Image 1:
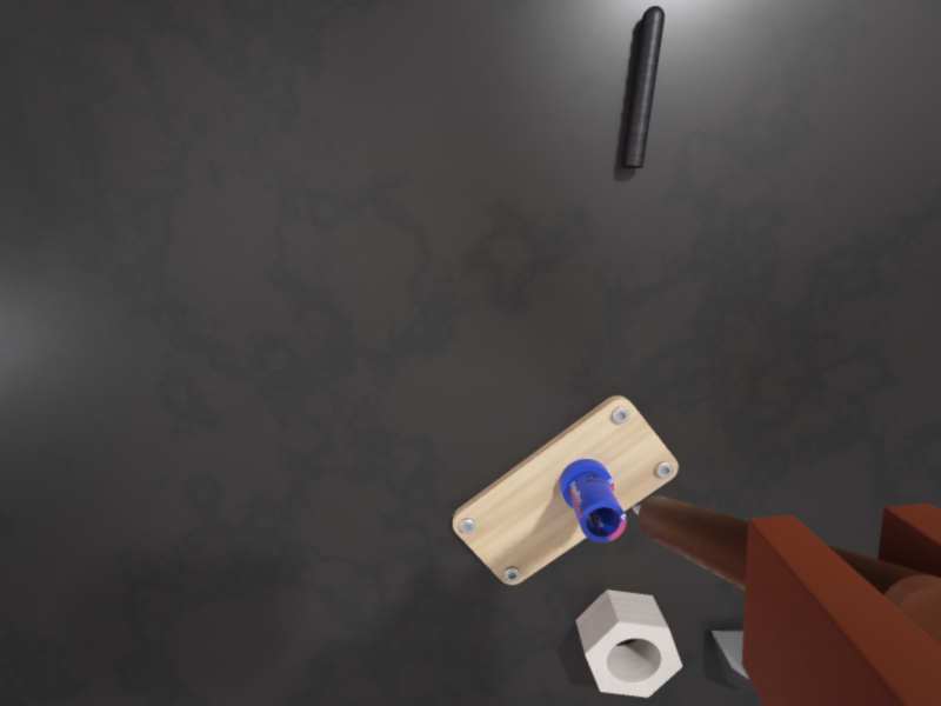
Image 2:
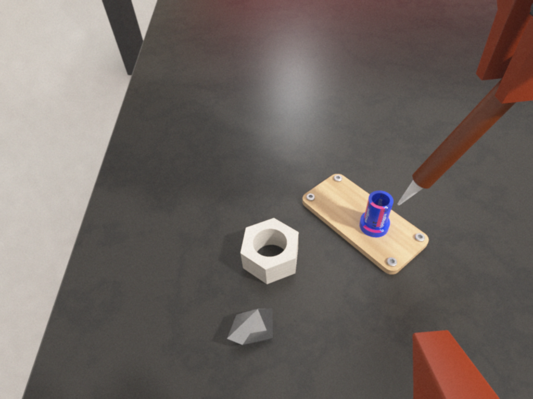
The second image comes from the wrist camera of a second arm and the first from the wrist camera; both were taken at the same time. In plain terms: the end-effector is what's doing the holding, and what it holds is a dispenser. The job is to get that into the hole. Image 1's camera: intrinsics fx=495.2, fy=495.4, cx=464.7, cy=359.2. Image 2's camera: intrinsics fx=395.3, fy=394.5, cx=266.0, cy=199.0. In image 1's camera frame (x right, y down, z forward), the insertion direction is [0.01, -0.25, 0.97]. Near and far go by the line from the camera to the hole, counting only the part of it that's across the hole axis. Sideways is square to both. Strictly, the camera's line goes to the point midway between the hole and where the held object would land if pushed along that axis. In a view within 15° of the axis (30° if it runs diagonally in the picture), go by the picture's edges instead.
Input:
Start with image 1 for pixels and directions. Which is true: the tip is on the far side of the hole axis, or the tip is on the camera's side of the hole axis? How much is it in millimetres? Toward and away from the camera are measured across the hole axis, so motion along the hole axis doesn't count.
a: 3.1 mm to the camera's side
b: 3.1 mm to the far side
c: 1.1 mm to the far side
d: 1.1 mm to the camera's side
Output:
a
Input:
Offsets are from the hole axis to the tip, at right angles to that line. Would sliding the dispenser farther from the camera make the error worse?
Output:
No
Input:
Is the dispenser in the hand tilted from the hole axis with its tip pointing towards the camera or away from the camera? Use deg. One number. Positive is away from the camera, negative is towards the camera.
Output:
21.7
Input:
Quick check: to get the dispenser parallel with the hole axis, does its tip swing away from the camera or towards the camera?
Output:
towards
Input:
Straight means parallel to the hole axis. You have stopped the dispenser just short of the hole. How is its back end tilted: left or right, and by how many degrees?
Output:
Right, 10.6°
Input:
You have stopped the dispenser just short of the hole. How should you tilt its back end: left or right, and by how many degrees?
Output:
Left, 10.6°
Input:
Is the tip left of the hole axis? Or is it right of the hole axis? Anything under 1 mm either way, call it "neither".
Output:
right
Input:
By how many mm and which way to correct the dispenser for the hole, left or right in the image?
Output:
10.5 mm left
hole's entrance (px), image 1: (603, 522)
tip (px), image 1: (634, 507)
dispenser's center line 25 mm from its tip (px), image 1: (666, 521)
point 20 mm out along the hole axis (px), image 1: (622, 563)
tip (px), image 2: (398, 204)
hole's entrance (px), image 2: (380, 199)
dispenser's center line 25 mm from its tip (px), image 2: (426, 175)
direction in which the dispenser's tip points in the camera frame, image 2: [-0.36, 0.62, 0.69]
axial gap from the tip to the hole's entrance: 4.4 mm
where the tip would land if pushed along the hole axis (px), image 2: (396, 209)
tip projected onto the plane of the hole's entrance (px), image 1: (630, 500)
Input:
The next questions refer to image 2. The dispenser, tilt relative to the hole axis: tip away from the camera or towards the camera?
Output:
towards
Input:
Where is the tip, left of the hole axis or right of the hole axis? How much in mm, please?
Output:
10.2 mm right
